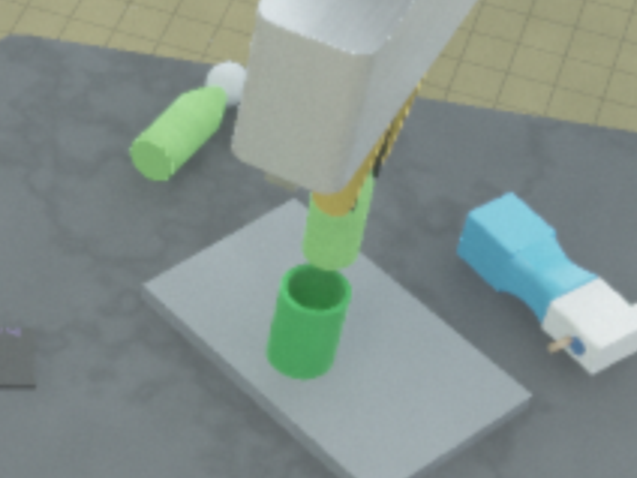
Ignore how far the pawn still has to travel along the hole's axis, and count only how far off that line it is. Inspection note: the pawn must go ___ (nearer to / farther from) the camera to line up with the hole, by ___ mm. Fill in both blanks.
Nearer to, 11.4 mm
